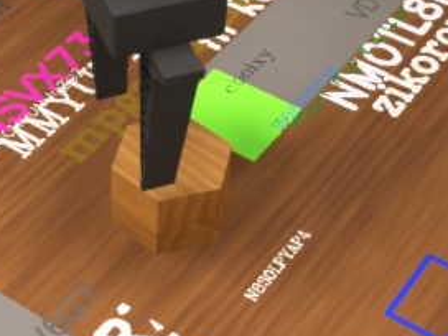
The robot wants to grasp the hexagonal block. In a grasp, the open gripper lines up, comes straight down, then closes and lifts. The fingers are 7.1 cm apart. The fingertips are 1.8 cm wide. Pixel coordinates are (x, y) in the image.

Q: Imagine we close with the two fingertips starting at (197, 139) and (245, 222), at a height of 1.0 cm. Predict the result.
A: A finger catches its edge, and pushes it aside.
